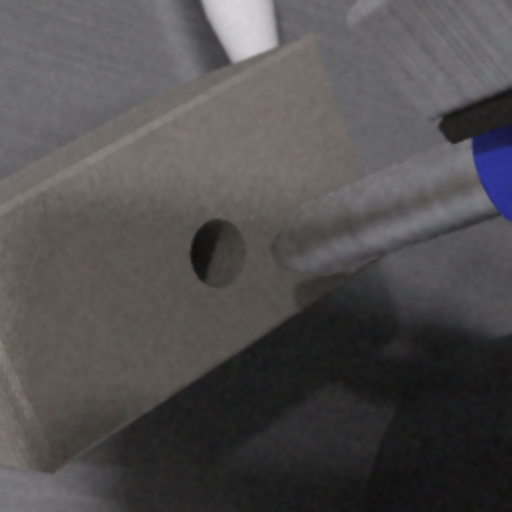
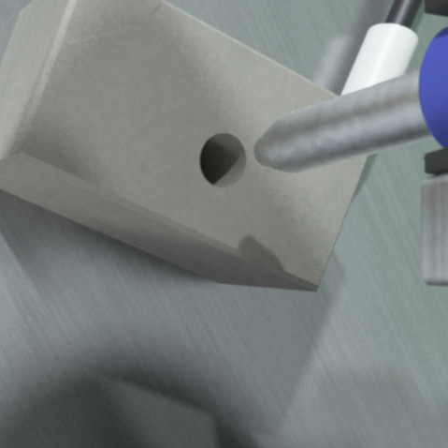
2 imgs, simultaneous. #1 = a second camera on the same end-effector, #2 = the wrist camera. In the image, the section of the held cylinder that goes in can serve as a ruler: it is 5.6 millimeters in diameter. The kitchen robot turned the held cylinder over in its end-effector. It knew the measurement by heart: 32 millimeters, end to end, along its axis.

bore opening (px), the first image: [218, 253]
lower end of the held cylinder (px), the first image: [284, 252]
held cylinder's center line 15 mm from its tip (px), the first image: [454, 185]
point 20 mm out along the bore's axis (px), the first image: [415, 226]
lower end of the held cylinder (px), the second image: [264, 151]
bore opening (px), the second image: [223, 160]
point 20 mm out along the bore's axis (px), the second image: [356, 137]
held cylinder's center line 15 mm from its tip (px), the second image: [401, 111]
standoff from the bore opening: 8 mm
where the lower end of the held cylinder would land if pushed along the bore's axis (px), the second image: [216, 160]
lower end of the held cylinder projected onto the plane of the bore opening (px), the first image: [212, 261]
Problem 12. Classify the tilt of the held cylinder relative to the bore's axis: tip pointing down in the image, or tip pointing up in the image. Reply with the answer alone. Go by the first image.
down
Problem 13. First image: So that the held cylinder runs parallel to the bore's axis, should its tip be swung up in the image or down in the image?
up
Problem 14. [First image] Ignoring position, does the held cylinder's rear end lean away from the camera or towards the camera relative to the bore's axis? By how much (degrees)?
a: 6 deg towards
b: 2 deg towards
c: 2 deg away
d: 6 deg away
c
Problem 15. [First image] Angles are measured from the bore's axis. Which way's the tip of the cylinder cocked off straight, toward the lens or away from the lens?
Toward
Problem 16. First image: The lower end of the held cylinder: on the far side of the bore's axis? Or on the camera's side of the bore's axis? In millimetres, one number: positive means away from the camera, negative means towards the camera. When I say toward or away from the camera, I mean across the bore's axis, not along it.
-1
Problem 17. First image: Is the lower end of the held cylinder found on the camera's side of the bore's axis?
yes
